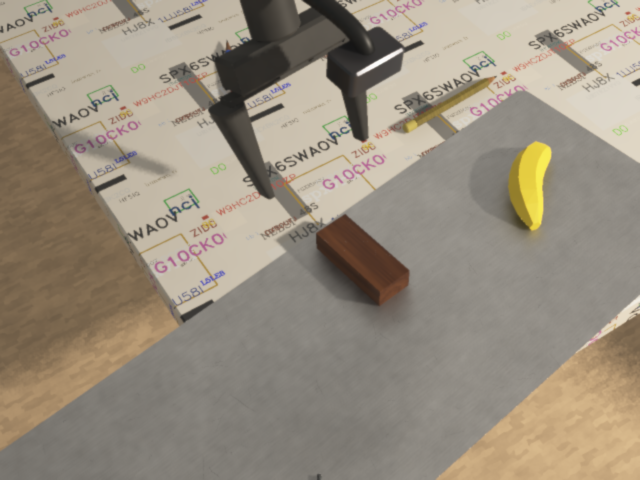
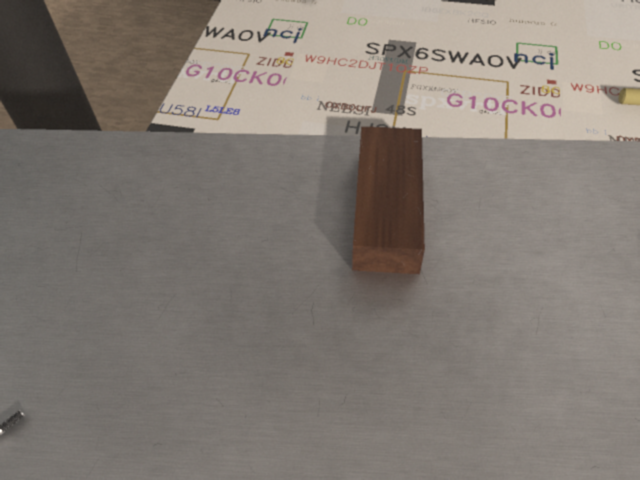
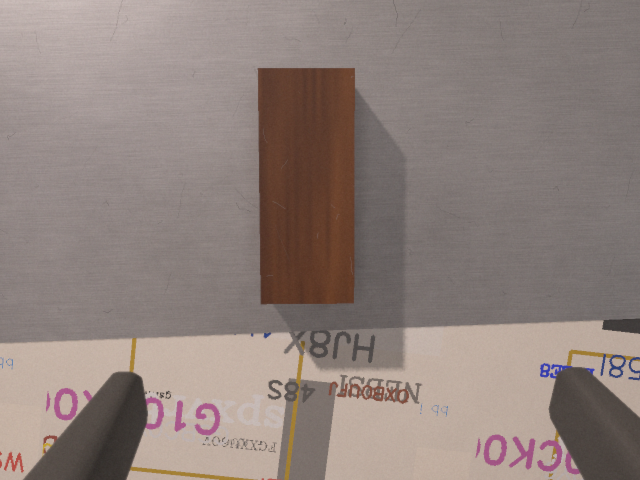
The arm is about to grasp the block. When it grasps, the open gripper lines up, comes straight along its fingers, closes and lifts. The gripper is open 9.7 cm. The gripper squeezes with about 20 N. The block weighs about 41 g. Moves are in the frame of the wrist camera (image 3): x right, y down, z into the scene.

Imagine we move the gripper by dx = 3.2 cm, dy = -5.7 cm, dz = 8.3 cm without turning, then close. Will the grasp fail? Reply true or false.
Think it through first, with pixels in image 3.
Open fingertips: [295, 186] and [544, 186]
Their height above the table: 1.4 cm
Way in: a finger hits the block at [287, 212].
Answer: true

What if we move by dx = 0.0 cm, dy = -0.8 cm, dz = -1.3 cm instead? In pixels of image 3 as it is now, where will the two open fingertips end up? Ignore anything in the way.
[126, 374] and [577, 370]

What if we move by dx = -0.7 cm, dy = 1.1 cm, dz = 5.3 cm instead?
[174, 382] and [463, 379]

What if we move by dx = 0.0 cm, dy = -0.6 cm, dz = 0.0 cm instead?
[145, 369] and [552, 365]
